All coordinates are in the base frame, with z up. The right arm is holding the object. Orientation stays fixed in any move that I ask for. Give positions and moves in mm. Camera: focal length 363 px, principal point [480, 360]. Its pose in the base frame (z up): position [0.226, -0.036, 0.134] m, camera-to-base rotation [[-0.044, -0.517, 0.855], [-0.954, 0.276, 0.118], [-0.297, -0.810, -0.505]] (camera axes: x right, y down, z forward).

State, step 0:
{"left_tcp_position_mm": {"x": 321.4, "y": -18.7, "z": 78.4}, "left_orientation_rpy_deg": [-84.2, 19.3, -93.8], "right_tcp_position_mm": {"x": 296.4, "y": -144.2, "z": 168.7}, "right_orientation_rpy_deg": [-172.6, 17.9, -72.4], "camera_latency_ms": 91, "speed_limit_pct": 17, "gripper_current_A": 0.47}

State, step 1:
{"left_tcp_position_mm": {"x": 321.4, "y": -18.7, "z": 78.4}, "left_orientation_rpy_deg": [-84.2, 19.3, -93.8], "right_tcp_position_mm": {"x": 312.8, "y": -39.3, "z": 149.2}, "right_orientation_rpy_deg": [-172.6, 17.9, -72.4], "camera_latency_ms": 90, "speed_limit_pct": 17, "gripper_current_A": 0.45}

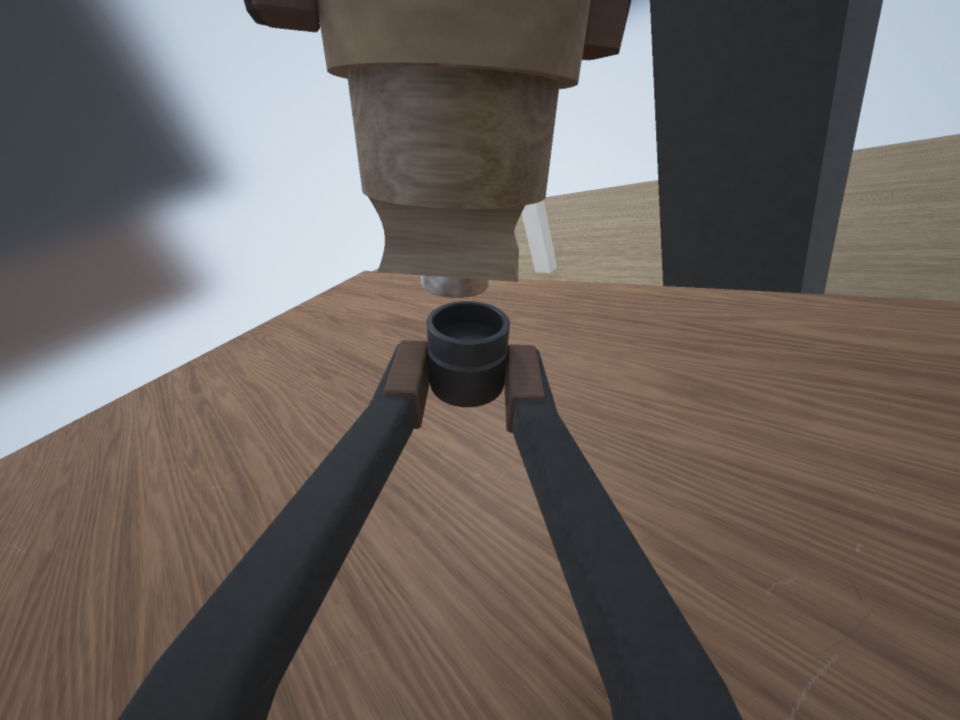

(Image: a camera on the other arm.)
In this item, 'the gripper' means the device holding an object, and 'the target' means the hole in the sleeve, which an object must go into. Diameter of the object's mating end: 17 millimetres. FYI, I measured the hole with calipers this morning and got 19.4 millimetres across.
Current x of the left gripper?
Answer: 321.4 mm

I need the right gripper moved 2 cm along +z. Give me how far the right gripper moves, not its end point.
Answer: {"x": 0.0, "y": 0.0, "z": 20.0}

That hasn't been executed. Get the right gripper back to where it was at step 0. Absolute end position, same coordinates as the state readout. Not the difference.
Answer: {"x": 296.4, "y": -144.2, "z": 168.7}
